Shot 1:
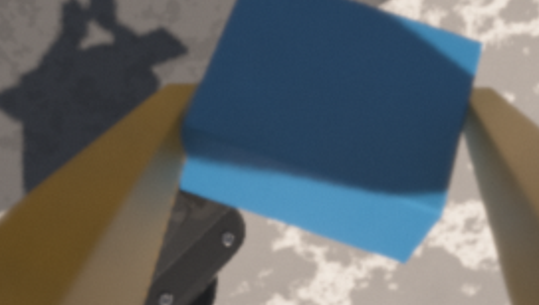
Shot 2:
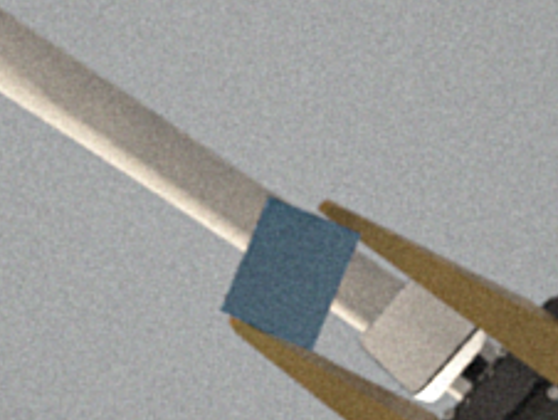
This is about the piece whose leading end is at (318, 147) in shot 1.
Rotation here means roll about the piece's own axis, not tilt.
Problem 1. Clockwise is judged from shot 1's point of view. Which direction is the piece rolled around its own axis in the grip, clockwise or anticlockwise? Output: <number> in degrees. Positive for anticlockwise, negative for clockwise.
-15.6
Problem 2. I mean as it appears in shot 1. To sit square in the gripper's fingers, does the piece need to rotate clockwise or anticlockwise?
anticlockwise
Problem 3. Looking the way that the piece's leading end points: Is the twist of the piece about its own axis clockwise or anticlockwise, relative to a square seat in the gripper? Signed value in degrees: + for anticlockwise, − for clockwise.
-15.6
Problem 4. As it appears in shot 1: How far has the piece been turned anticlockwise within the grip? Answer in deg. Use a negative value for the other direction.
-15.6
